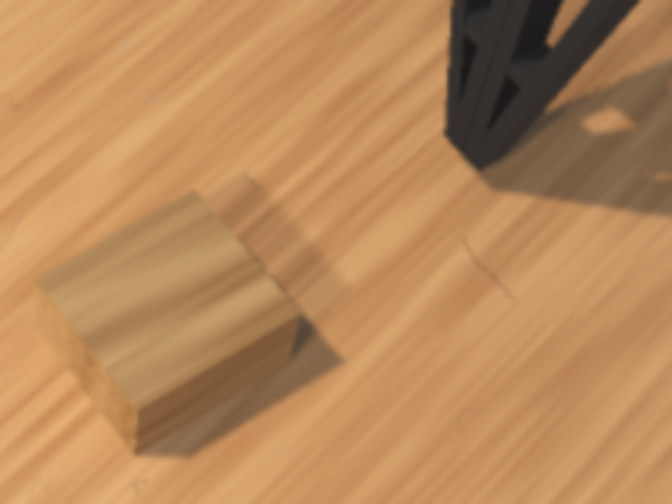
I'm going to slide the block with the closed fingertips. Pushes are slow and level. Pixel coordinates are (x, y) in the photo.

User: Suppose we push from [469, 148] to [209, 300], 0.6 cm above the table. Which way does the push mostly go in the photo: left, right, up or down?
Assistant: left

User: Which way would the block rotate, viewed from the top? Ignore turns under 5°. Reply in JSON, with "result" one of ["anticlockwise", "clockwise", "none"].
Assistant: {"result": "none"}
